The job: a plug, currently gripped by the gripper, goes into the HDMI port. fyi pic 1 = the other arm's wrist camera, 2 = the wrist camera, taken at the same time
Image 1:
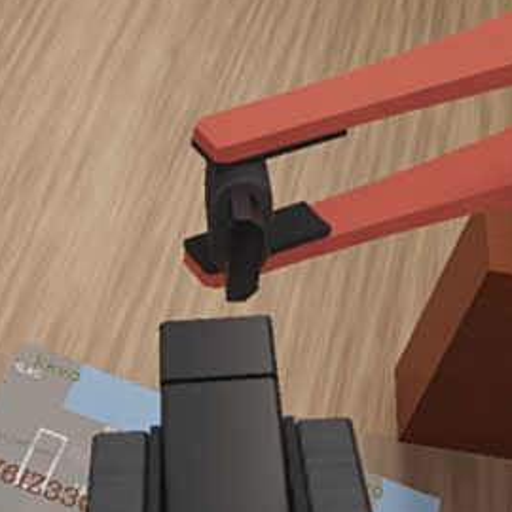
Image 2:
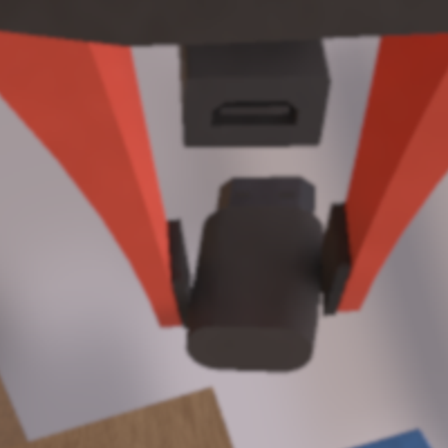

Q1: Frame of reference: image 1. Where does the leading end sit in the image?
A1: (245, 261)

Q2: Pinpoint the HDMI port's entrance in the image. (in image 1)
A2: (219, 386)

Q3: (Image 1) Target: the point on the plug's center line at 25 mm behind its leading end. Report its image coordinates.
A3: (234, 180)

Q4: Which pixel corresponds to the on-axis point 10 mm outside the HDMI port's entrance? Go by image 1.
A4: (215, 332)

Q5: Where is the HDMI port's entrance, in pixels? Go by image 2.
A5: (255, 113)

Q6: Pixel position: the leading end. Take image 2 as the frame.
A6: (267, 187)

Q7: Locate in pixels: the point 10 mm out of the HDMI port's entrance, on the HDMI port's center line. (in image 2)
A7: (259, 151)

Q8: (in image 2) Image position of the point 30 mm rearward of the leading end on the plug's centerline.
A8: (249, 338)

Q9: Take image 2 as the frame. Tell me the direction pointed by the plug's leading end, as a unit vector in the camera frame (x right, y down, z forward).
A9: [0.18, -0.77, 0.61]

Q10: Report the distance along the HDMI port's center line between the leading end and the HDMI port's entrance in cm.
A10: 2.5 cm

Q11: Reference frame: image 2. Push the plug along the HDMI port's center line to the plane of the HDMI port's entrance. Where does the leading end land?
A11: (254, 88)

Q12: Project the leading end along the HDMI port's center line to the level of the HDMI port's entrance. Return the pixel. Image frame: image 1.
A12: (257, 386)

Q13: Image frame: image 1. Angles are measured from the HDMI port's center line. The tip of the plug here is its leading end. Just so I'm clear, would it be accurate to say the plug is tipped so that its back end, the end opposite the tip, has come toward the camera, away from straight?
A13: No

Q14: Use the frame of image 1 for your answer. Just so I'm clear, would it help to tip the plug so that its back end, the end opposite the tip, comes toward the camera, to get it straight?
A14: Yes

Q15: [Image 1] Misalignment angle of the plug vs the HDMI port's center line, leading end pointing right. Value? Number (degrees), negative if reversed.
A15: +1

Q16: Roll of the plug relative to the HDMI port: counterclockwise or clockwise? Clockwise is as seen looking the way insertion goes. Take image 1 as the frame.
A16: Counterclockwise

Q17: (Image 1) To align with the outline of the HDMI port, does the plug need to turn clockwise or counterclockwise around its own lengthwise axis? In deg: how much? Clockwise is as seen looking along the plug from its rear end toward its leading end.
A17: Clockwise, 7°

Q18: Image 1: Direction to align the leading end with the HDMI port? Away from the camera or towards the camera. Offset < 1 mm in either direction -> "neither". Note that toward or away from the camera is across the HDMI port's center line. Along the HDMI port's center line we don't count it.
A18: neither

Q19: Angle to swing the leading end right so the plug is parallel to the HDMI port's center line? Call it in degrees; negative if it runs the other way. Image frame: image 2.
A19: -9

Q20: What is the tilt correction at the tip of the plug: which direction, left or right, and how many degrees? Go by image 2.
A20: Left, 9°
